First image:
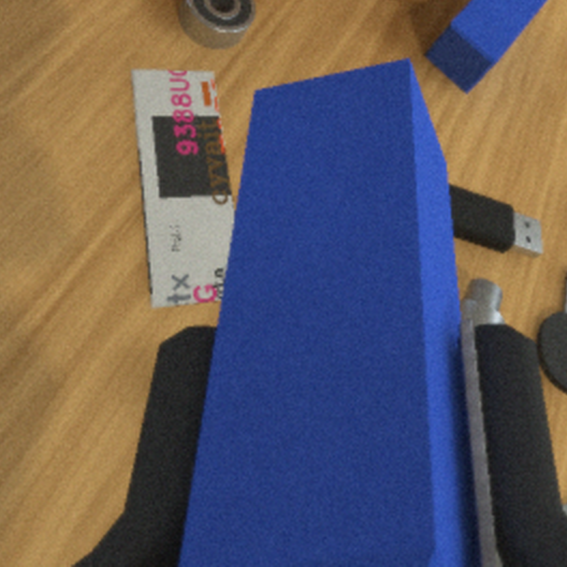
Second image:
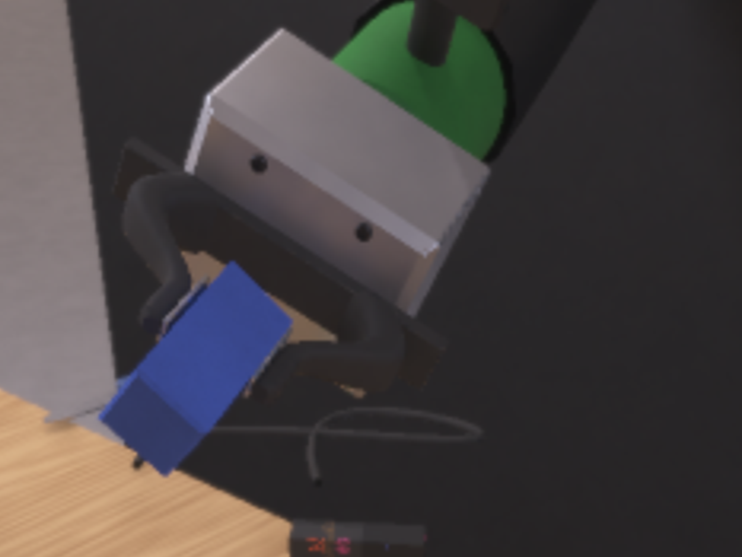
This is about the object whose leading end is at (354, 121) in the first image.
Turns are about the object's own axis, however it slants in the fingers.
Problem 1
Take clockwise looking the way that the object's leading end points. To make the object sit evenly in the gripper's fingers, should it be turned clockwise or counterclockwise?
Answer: clockwise
